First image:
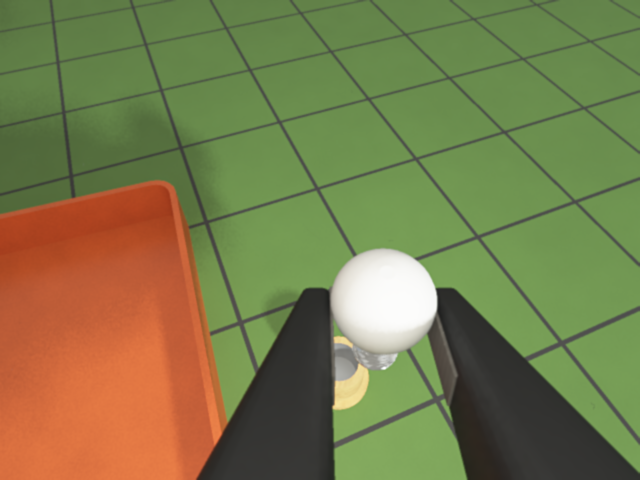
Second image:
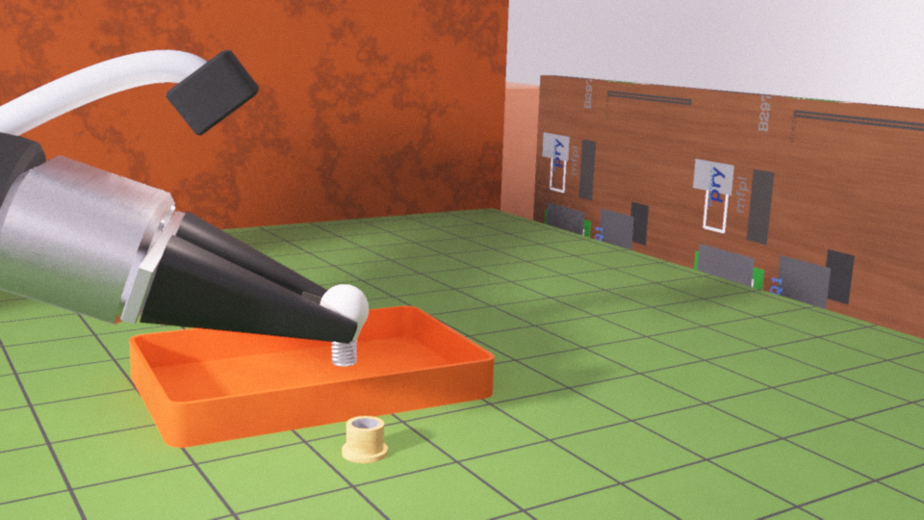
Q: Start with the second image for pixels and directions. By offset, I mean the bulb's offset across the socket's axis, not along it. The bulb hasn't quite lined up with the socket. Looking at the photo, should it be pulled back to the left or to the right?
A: It should be pulled back to the right.
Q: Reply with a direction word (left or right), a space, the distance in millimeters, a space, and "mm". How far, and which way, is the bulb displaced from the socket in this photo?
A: left 10 mm
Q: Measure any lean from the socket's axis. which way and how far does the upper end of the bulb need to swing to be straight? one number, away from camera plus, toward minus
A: -2°
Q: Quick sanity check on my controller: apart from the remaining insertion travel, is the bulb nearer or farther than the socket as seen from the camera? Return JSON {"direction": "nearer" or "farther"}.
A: {"direction": "nearer"}
